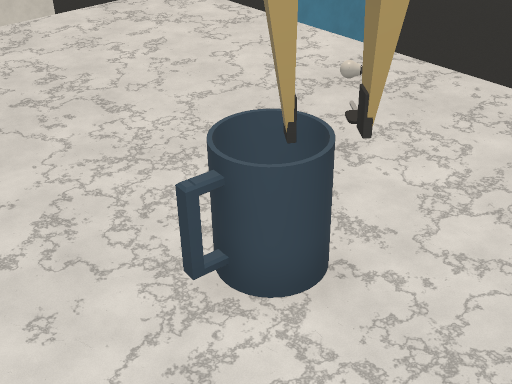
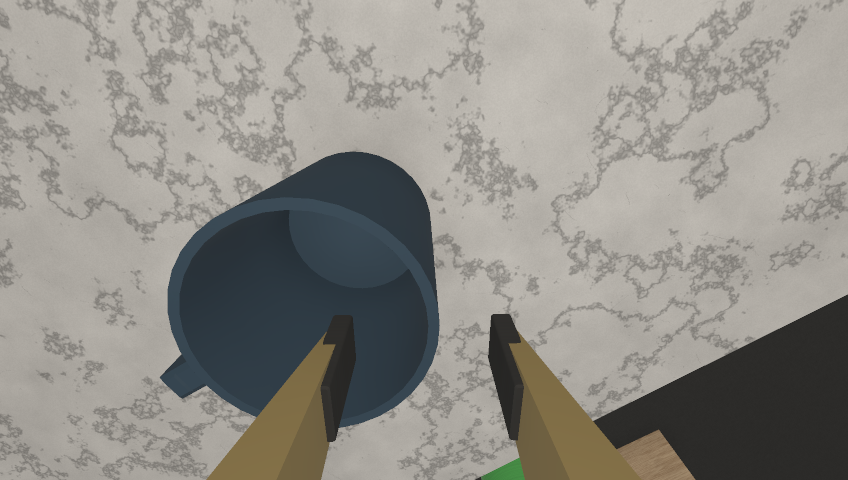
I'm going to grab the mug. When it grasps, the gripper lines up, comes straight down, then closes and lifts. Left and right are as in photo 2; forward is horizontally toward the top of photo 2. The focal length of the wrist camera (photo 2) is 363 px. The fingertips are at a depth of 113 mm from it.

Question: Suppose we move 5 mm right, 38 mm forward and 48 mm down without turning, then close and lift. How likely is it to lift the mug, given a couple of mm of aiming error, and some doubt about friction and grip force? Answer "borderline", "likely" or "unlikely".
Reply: unlikely

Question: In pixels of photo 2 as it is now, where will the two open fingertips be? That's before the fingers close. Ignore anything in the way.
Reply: (382, 186) and (487, 185)

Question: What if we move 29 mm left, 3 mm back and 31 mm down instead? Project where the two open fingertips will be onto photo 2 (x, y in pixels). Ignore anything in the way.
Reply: (295, 296) and (401, 295)

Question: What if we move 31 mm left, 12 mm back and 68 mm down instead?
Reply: (317, 276) and (401, 275)
